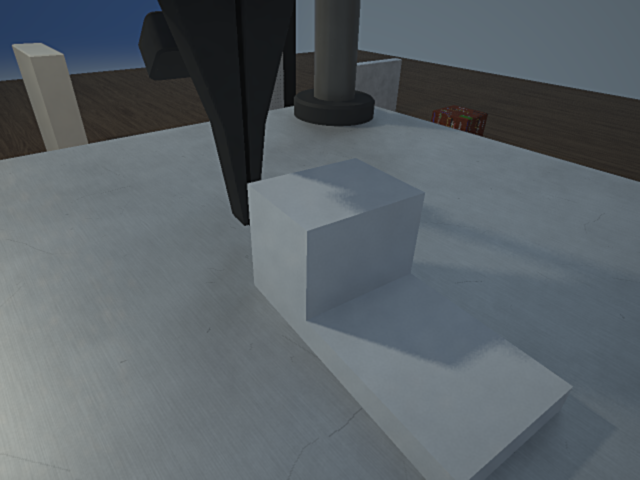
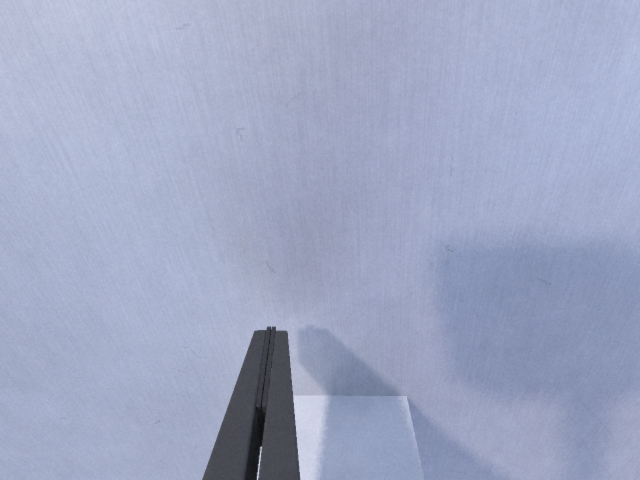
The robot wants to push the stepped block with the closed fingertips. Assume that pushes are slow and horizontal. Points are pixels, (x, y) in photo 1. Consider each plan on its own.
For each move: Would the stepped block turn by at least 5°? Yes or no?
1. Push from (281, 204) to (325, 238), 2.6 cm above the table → No
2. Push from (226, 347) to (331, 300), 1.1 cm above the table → No
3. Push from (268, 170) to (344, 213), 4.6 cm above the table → No
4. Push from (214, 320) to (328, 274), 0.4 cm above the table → Yes
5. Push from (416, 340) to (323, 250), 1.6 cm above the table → No
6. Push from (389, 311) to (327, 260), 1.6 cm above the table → No
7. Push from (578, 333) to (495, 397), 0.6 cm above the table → Yes
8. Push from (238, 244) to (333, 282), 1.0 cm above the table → No
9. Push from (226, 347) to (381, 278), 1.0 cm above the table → No
